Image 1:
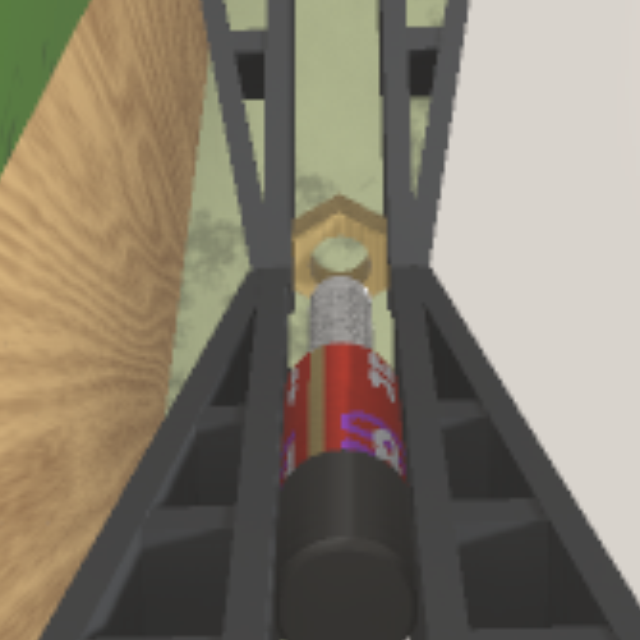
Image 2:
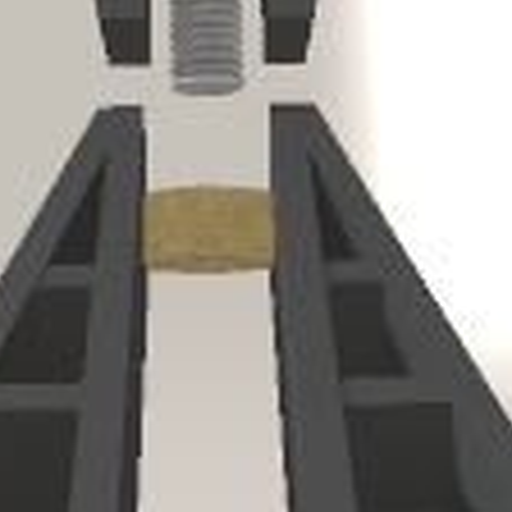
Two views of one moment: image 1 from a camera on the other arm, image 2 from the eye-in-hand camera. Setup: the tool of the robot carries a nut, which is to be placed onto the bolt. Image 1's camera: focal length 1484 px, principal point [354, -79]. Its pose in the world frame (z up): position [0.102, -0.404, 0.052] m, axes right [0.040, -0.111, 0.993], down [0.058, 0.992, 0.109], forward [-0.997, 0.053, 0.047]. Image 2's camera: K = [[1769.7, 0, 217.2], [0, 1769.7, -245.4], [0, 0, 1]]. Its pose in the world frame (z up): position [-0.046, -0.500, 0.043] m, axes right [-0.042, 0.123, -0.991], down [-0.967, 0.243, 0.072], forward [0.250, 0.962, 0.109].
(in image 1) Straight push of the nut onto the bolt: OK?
Yes. It's lined up and straight, so slide it straight on.
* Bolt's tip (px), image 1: [340, 303]
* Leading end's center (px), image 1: [340, 265]
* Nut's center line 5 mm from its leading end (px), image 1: [339, 244]
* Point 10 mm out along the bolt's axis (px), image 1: [339, 257]
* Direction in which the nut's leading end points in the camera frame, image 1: [0.02, 0.21, -0.98]
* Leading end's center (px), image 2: [208, 196]
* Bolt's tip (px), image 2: [207, 88]
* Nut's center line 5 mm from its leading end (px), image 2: [209, 264]
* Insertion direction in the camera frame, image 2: [-0.02, -0.92, 0.40]
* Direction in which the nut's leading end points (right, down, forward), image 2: [-0.02, -0.92, 0.40]
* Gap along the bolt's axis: 8.3 mm
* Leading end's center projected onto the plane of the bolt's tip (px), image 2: [206, 88]
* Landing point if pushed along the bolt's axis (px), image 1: [340, 303]
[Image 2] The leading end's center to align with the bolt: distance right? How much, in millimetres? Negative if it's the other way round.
0.1
